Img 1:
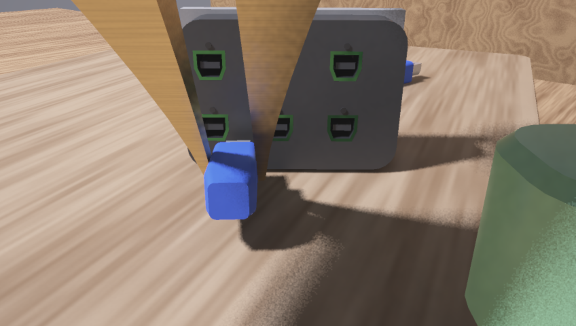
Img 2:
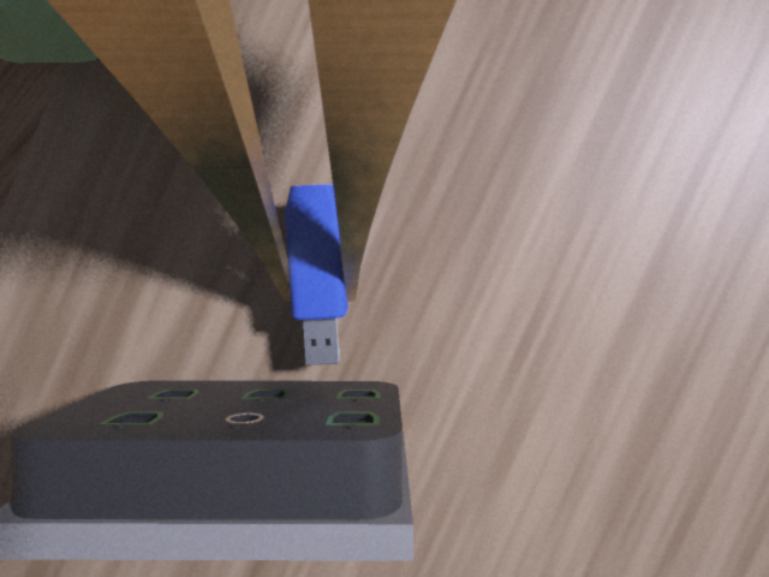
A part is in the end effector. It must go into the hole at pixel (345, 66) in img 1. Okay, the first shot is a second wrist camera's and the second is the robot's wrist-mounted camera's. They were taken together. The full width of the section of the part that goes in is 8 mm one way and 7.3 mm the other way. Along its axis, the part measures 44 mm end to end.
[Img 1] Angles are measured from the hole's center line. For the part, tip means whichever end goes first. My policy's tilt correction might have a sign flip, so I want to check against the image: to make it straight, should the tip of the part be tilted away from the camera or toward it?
The tip should be tilted toward the camera.
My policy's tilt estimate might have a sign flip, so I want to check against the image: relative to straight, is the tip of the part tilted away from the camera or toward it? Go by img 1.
The tip is tilted away from the camera.
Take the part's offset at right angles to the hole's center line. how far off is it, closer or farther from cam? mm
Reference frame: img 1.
farther, 26.0 mm
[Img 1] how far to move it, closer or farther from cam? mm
closer, 26.0 mm
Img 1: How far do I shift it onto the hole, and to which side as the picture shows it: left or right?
36.2 mm to the right
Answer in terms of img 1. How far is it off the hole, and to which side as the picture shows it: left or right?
36.2 mm to the left
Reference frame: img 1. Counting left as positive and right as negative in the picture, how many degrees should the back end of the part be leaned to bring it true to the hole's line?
3°
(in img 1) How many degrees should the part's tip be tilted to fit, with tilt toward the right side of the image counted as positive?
3°
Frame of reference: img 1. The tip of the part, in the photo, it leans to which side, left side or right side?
left
